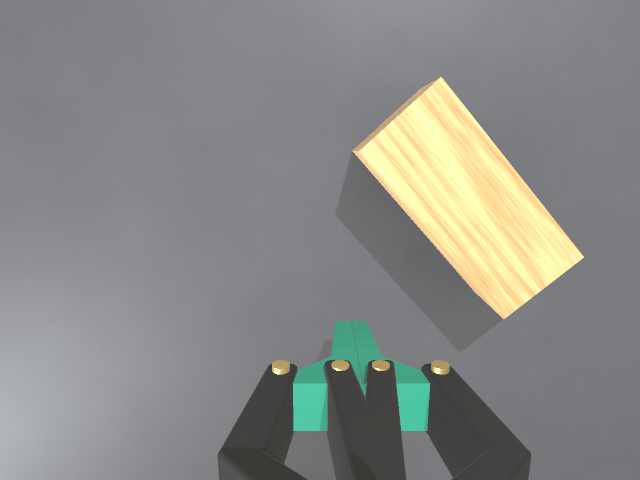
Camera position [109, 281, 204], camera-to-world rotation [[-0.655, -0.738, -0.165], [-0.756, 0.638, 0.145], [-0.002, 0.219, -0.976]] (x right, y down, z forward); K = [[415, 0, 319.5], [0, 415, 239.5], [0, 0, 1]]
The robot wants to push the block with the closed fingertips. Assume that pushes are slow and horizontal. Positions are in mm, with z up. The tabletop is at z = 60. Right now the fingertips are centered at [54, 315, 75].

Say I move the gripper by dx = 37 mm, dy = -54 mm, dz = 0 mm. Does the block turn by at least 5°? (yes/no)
yes
